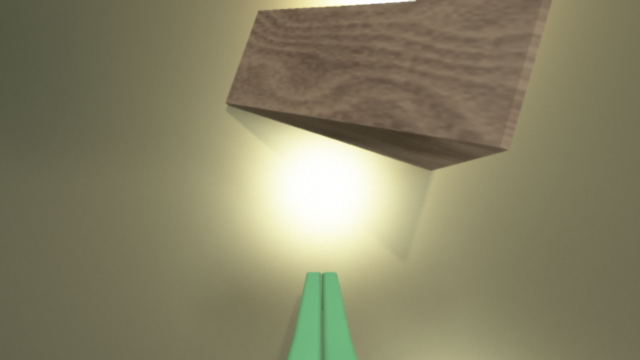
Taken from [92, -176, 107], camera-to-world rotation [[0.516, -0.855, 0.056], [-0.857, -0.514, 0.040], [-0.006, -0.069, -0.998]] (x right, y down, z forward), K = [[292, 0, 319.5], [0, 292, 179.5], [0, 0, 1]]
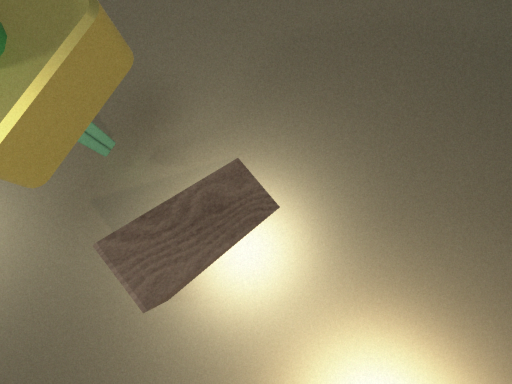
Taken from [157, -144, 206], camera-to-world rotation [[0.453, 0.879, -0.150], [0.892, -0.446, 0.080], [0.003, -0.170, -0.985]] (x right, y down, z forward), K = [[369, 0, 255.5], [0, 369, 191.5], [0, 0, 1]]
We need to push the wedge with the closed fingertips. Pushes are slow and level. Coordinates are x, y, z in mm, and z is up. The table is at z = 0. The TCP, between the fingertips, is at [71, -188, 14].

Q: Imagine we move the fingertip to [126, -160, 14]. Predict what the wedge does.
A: It slides, and turns clockwise by about 25° (seen from above).

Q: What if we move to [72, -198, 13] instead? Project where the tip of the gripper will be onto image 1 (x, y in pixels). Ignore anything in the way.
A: [349, 289]

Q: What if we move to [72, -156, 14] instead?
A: [236, 222]
